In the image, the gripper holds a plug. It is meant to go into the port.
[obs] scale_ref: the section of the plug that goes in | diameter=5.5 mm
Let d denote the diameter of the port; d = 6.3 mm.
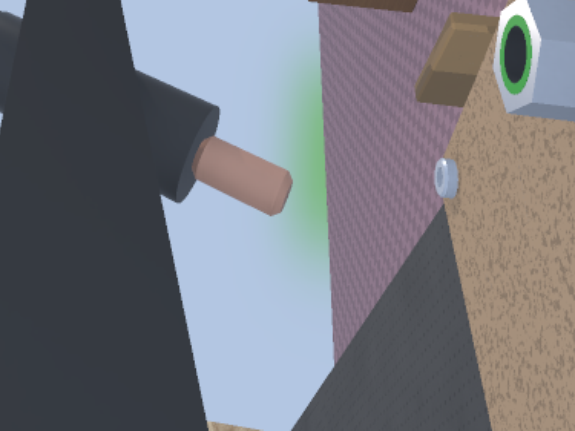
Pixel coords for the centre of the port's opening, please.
(515, 54)

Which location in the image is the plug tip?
(286, 196)

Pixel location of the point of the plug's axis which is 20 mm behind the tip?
(132, 122)

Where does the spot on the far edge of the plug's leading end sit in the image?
(288, 196)

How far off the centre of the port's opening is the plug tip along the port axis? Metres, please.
0.0224 m

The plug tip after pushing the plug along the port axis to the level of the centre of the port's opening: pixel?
(492, 225)

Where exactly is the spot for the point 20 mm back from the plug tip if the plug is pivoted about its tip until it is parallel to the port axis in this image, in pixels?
(113, 172)

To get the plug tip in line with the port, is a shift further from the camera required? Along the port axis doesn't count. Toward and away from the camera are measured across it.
No

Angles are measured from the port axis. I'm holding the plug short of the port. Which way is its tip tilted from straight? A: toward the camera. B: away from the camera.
A

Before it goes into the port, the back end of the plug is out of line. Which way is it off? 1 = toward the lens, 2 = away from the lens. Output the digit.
2
